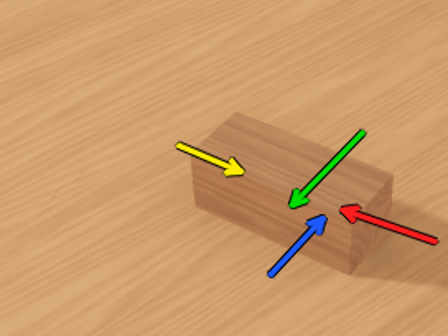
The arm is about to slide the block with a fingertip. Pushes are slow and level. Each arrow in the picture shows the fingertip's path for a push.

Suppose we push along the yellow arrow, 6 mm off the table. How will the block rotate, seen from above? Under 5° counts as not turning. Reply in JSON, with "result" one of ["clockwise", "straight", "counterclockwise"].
{"result": "straight"}
